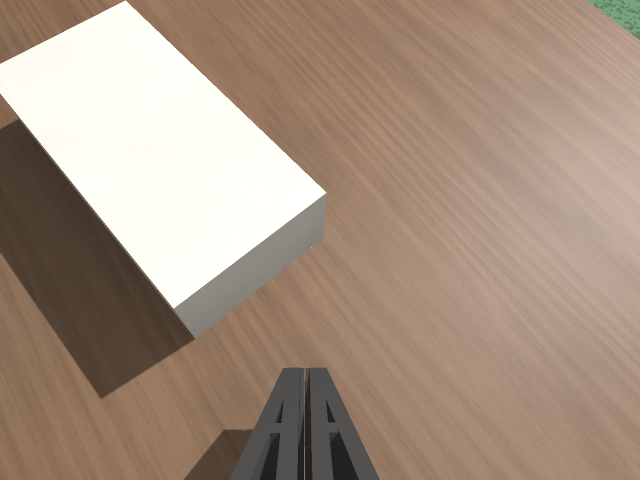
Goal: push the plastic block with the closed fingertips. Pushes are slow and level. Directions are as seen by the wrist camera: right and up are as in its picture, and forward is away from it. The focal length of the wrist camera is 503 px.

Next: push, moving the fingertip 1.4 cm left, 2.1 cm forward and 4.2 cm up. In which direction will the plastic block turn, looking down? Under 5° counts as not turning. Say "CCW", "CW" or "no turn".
CCW

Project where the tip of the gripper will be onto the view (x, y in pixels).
(258, 223)

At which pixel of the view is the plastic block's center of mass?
(157, 157)

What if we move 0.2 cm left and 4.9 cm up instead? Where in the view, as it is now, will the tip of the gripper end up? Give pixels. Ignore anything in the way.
(298, 189)
